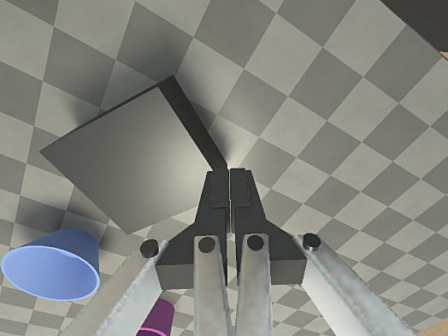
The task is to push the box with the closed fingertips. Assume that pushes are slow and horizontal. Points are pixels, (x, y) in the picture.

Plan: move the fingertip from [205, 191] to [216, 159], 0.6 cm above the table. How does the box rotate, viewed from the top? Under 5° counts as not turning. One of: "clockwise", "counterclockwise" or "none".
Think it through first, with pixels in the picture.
In the picture, it goes mostly up.
The center of mass is at [149, 158]. Projected to the push's height, it's at [155, 148].
The push's line passes right of the center of mass.
Pushing up, right of the center of mass, turns it counterclockwise.
Answer: counterclockwise
